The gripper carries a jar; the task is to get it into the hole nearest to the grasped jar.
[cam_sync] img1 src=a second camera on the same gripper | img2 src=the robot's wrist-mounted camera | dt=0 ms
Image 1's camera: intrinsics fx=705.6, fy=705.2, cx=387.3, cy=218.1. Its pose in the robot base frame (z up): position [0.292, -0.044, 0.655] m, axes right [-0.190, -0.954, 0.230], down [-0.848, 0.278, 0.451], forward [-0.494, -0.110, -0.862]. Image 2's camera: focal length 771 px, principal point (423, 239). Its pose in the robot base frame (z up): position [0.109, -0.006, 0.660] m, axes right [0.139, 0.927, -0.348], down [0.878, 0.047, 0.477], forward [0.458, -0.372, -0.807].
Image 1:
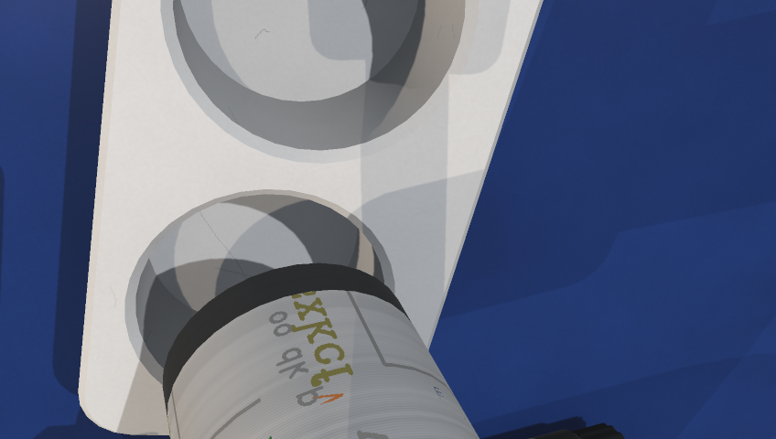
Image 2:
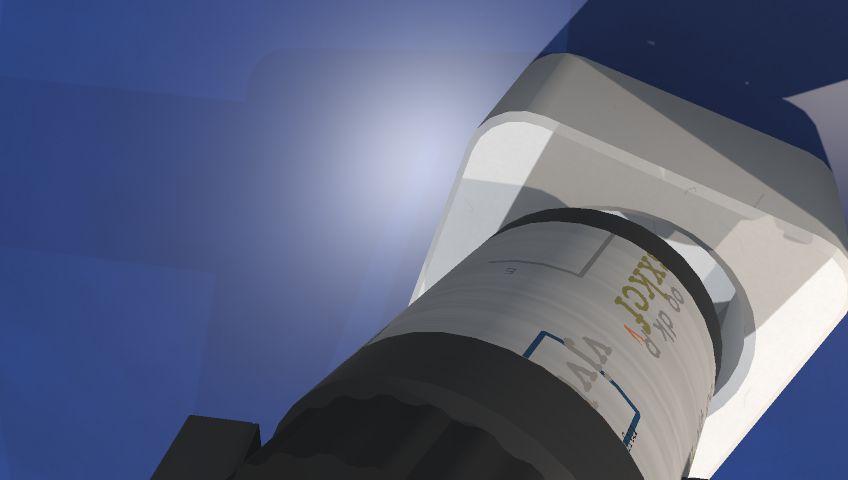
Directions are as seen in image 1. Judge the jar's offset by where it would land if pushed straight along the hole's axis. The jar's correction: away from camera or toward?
Toward the camera.
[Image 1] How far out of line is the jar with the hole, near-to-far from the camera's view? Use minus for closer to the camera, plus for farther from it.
+6.0 mm
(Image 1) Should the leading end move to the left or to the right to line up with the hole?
left
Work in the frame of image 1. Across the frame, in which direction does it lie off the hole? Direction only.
right
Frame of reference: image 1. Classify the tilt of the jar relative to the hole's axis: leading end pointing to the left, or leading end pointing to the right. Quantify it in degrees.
left, 7 degrees
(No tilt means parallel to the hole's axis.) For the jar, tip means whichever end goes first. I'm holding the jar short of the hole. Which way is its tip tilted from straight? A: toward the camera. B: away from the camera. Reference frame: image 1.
A
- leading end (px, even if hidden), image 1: (289, 356)
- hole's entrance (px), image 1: (266, 310)
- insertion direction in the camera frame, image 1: [-0.23, -0.45, 0.86]
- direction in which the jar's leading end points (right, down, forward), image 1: [-0.35, -0.54, 0.76]
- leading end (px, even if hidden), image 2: (584, 329)
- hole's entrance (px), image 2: (605, 329)
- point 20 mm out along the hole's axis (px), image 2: (588, 390)
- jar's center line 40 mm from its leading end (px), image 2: (509, 441)
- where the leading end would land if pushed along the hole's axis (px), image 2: (592, 302)
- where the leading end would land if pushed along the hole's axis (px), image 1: (284, 329)
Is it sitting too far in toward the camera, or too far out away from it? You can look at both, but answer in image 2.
Too far in toward the camera
